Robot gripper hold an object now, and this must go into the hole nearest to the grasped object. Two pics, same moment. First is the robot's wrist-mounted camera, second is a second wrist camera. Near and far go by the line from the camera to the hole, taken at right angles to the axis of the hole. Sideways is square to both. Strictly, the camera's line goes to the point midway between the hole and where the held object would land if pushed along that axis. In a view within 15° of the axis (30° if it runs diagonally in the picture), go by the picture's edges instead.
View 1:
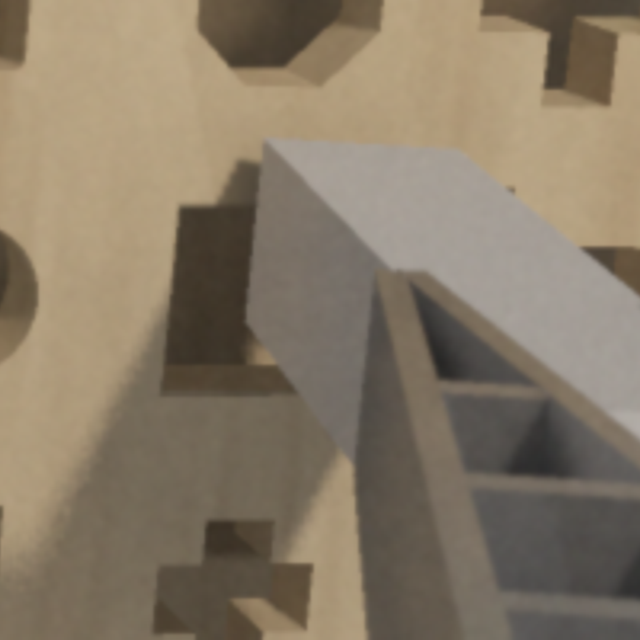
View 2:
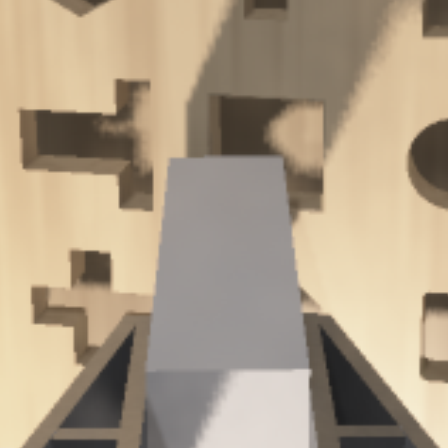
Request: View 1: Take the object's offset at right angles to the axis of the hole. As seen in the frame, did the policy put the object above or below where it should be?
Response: Above
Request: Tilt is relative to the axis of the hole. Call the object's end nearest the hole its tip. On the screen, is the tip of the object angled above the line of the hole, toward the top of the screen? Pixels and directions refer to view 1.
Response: Yes
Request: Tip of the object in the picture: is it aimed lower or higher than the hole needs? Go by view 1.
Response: higher
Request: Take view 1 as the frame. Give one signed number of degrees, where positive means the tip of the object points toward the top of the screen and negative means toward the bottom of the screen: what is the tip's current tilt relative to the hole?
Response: 6.3
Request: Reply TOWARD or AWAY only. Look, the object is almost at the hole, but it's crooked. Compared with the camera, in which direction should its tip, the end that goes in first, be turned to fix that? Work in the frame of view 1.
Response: TOWARD
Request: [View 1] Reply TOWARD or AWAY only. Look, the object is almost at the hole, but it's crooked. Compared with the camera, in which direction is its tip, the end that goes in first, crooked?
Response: AWAY
